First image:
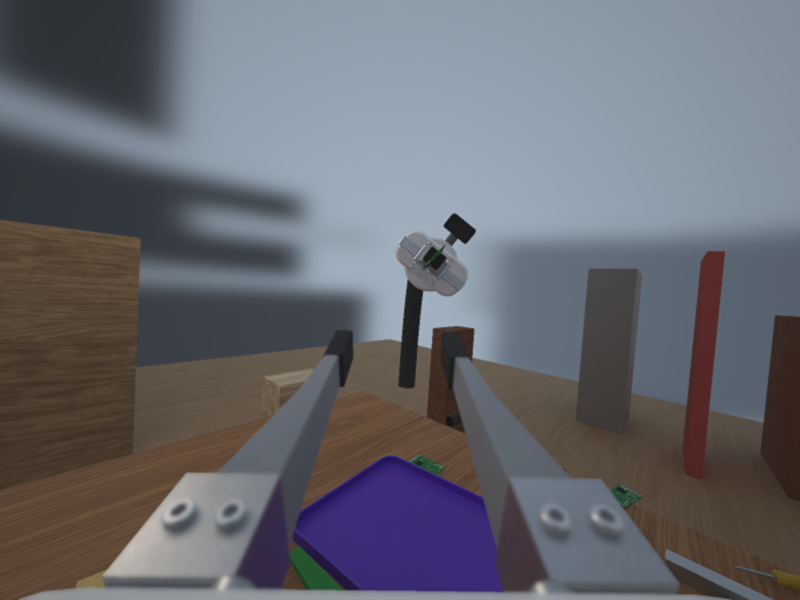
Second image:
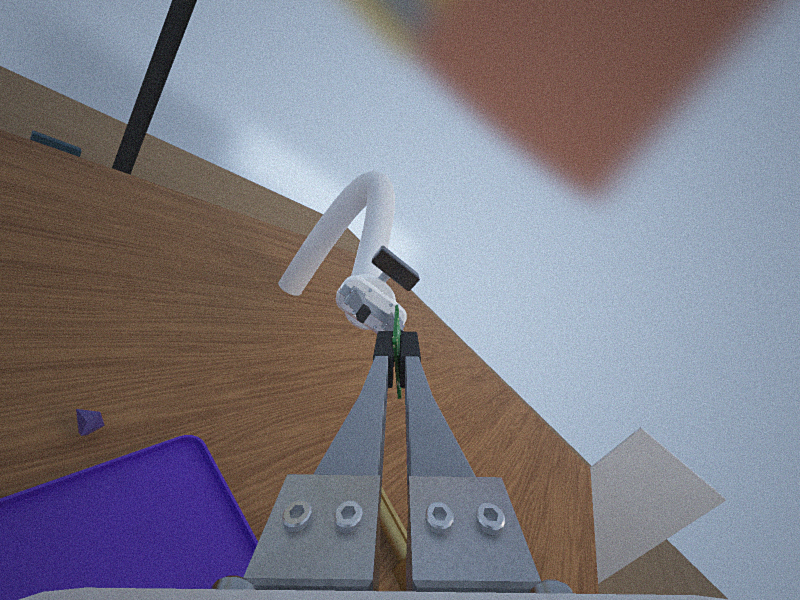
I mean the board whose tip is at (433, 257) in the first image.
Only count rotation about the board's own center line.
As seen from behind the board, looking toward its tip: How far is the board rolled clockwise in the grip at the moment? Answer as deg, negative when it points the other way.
-6

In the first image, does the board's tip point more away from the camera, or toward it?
toward

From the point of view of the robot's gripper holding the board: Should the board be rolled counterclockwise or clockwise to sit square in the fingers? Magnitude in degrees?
6 degrees clockwise

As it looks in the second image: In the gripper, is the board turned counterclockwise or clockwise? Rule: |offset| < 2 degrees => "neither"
counterclockwise
